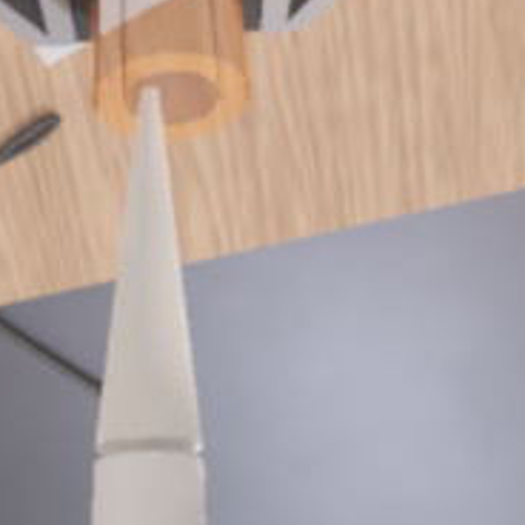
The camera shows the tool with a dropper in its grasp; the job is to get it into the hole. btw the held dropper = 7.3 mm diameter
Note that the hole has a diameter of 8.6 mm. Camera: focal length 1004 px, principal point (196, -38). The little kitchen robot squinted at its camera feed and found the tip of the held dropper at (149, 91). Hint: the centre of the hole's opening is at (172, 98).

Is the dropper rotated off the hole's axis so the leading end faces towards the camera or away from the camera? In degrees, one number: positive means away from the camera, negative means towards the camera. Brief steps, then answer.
Leading end at (149, 91)
30 mm back along its center line: (149, 475)
If it were straight, that would be at (163, 469)
The difference has a component of 6.1 px away from the camera
At about 4.08 px/mm, that's 6.1 / 4.08 = 1.5 mm
Its back end leans asin(1.5 / 30) = 3° that way, so its leading end points towards the camera
Answer: -3

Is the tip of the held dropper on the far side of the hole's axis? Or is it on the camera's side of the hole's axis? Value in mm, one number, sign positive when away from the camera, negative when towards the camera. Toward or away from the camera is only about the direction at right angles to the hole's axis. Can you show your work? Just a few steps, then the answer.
Leading end at (149, 91), hole at (172, 98)
Gap along the axis ≈ 0.2 mm
Pushed straight in, it lands at (149, 89)
Its miss has a component of 10.7 px towards the camera
Scale that way ≈ 6.42 px/mm
Offset = 10.7 / 6.42 = 1.7 mm
Answer: -1.7

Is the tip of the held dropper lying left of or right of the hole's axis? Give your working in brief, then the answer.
Leading end at (149, 91), hole at (172, 98)
Gap along the axis ≈ 0.2 mm
Pushed straight in, it lands at (149, 89)
Its miss has a component of 22.5 px left
Scale that way ≈ 11.53 px/mm
Offset = 22.5 / 11.53 = 2.0 mm
Answer: left

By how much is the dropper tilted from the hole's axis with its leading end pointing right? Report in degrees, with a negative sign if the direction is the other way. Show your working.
Leading end at (149, 91)
30 mm back along its center line: (149, 475)
If it were straight, that would be at (163, 469)
The difference has a component of 15.5 px left
At about 14.96 px/mm, that's 15.5 / 14.96 = 1.0 mm
Its back end leans asin(1.0 / 30) = 2° that way, so its leading end points right
Answer: 2

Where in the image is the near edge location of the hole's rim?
(171, 70)

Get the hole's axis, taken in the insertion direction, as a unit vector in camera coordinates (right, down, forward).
[-0.06, -0.75, 0.65]

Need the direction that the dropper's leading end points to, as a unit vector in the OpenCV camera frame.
[-0.03, -0.79, 0.62]

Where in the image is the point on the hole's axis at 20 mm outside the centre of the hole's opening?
(184, 325)

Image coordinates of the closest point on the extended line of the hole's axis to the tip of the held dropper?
(172, 100)
